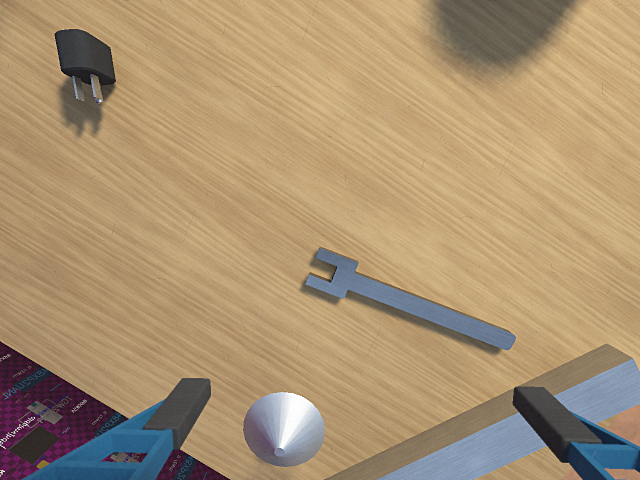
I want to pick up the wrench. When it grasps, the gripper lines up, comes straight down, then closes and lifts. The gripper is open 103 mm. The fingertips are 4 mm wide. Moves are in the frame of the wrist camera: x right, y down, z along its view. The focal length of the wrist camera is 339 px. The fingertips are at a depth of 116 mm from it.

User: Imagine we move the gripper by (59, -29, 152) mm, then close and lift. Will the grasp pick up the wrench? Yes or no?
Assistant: No

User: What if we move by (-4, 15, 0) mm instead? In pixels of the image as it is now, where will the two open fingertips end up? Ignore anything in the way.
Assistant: (201, 431) and (501, 440)

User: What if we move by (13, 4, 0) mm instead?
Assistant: (249, 399) and (551, 407)
